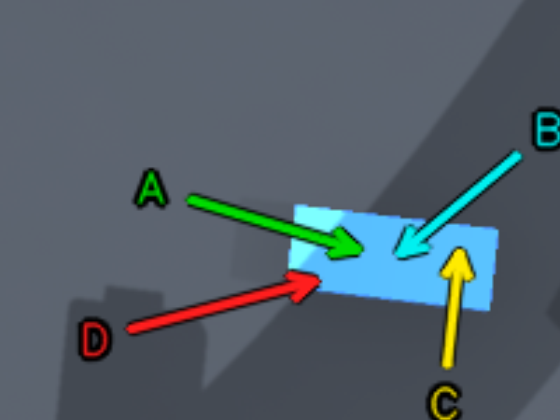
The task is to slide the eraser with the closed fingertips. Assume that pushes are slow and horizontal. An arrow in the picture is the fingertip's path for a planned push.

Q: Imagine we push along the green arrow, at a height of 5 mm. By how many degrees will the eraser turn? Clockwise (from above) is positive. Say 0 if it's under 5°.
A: 0
